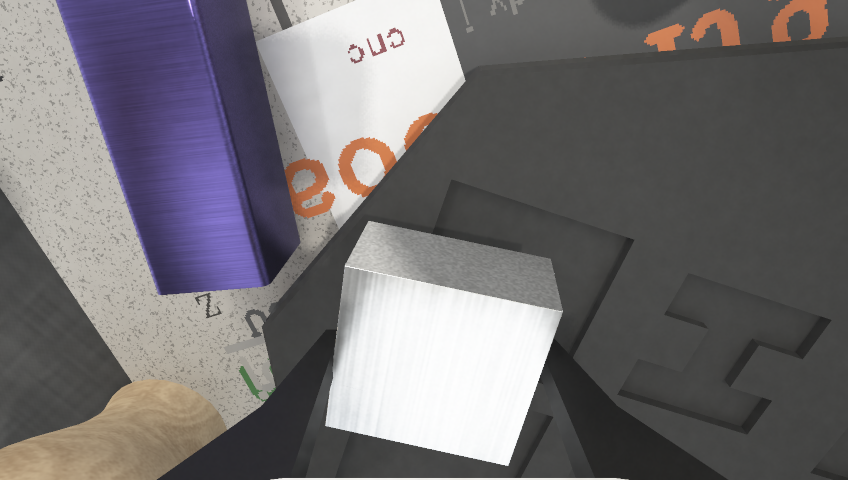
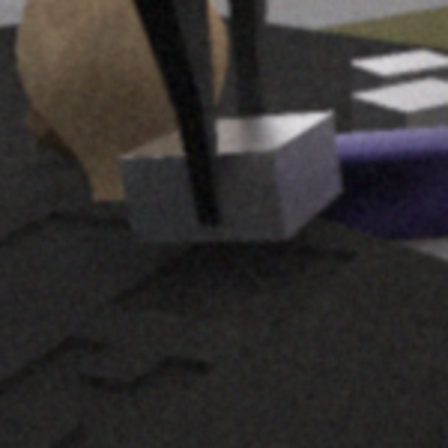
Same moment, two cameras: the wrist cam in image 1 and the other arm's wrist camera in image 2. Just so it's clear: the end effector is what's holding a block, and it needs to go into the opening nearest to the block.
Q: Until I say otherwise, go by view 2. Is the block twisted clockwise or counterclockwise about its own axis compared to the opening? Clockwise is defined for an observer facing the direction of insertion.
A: Counterclockwise
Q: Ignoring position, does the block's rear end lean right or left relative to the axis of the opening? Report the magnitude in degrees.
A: Left, 2 degrees
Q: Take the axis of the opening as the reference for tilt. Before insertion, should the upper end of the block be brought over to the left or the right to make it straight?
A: right
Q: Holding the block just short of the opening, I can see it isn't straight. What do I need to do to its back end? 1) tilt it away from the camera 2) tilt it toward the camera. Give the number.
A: 2
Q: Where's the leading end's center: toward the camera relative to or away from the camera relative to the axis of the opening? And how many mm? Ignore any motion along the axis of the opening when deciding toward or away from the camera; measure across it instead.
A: Away, 18 mm
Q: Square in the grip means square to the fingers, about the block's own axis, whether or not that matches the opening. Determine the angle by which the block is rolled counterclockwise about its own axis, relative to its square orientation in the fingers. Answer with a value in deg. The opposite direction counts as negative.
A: -10
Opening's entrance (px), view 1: (508, 291)
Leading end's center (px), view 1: (441, 315)
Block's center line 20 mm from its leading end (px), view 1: (434, 364)
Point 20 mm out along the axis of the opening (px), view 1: (515, 330)
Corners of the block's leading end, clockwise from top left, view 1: (368, 220), (550, 258), (505, 397), (348, 364)
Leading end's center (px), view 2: (242, 215)
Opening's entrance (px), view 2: (237, 276)
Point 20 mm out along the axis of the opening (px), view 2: (228, 207)
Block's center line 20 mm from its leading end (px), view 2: (231, 146)
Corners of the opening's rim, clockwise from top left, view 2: (104, 302), (211, 234), (361, 251), (271, 331)
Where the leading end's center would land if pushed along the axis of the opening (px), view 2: (246, 250)
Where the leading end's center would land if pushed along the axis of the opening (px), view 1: (442, 295)
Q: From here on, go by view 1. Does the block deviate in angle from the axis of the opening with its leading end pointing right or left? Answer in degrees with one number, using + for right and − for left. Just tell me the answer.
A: +3
